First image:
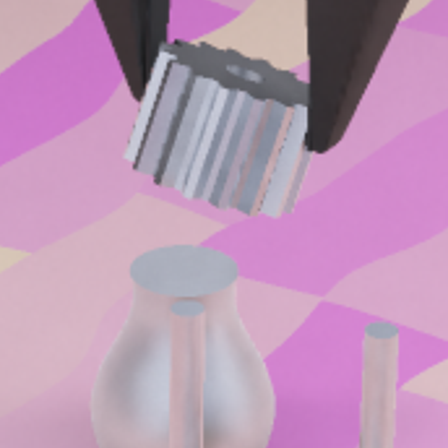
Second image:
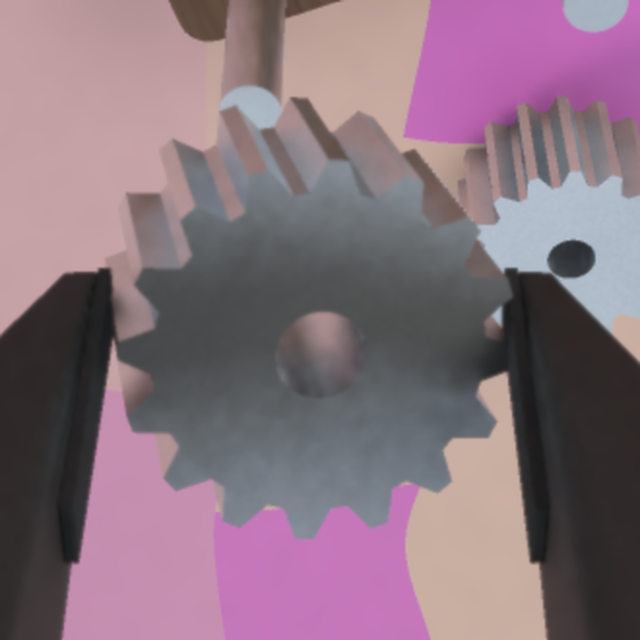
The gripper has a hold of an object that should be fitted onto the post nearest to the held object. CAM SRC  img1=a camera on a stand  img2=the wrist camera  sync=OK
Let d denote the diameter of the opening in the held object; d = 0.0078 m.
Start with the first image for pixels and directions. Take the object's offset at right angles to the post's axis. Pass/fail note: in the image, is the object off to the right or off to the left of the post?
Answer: Off to the right
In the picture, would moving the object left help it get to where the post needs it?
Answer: Yes
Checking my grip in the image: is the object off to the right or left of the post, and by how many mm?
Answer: Right, 3.8 mm
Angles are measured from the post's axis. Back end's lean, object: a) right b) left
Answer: a
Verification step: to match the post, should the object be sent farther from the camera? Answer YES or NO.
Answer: YES
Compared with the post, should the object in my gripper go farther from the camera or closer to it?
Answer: It should go farther from the camera.
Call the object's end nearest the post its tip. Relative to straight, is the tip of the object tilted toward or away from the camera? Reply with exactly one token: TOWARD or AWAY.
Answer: TOWARD
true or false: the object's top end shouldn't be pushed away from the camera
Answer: true
